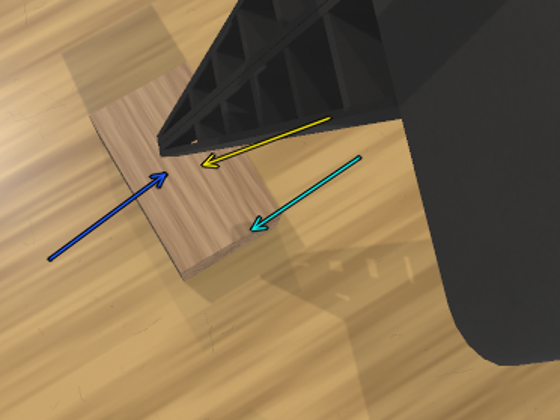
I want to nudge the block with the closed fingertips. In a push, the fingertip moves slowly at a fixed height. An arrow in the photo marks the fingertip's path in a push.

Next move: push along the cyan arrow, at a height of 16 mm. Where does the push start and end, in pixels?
From (359, 157) to (252, 229)

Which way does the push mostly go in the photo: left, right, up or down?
left

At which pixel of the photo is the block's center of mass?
(185, 173)

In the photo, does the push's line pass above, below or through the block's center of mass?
Below it

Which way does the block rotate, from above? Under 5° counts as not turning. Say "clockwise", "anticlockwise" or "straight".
clockwise
